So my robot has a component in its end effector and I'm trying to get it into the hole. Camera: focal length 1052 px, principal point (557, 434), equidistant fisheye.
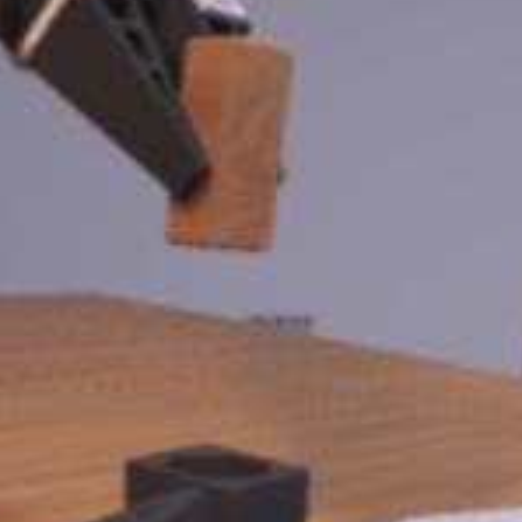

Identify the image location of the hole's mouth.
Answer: (217, 463)

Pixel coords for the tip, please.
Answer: (218, 247)

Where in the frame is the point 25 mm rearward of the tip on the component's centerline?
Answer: (228, 154)

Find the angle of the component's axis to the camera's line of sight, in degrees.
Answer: 88

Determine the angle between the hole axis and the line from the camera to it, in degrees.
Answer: 76

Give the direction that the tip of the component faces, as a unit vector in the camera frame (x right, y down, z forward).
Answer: [-0.13, 0.98, 0.18]

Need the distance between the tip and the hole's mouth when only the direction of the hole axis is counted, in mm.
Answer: 56.9

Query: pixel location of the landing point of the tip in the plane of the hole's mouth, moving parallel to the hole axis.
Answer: (203, 455)

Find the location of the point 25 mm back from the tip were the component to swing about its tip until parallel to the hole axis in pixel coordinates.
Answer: (227, 154)

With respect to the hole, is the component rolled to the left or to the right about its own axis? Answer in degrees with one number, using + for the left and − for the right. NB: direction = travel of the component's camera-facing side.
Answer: 1

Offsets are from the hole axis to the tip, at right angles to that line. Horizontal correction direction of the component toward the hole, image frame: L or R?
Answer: R

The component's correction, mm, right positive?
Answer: 4.1 mm

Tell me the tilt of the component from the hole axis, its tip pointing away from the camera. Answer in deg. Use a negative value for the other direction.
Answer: 0

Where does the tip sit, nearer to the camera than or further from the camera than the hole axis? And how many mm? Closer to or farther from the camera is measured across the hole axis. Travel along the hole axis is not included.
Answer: Hard to tell from this view: probably between 4.0 mm further and 20.0 mm further. I'd look again from closer, or from another side.
